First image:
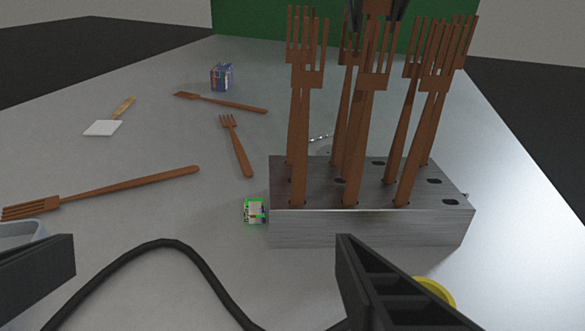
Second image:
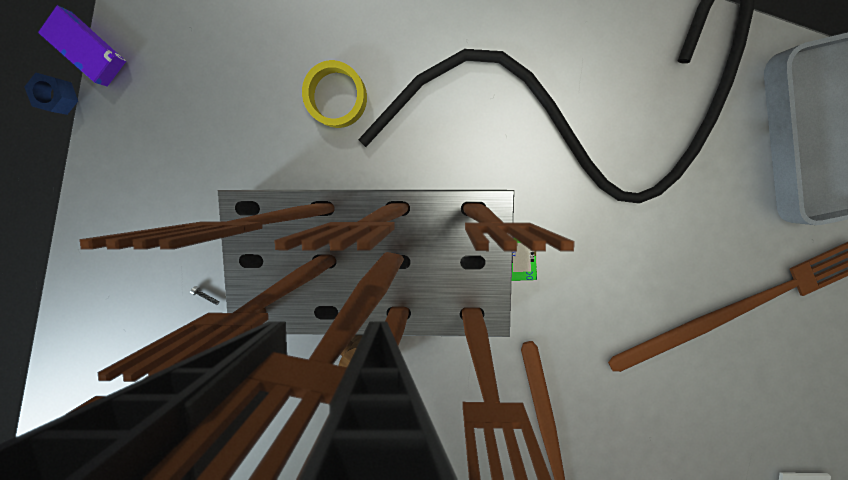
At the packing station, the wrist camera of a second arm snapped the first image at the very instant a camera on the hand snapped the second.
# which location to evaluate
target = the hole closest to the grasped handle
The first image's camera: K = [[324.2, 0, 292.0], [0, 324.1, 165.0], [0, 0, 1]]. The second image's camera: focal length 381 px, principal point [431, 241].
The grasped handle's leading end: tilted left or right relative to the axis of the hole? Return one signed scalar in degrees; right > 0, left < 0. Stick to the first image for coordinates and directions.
0
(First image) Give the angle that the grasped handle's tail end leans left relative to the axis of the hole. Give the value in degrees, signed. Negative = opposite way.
0
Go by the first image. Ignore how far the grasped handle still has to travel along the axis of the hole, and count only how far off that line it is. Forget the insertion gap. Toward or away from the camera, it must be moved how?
Away from the camera
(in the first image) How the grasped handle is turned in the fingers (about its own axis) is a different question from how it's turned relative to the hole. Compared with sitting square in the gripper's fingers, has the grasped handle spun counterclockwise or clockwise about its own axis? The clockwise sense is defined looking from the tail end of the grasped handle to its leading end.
clockwise
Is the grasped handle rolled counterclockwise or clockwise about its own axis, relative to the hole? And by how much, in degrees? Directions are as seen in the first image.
clockwise, 11°
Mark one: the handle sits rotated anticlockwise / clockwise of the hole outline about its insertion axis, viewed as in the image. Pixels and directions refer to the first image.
clockwise
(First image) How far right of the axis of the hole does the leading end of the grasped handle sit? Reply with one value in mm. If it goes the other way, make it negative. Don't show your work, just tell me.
2.6
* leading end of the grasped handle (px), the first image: [345, 179]
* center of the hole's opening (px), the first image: [342, 180]
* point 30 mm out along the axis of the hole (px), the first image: [347, 147]
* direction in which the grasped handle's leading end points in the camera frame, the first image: [-0.05, 0.85, 0.52]
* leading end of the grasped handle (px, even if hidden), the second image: [393, 256]
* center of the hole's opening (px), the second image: [398, 262]
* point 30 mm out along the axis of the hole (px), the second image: [390, 275]
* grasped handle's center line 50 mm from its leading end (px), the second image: [377, 280]
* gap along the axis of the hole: 3.6 mm
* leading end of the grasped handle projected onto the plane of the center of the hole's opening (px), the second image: [394, 255]
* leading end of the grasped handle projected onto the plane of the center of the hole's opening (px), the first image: [345, 183]
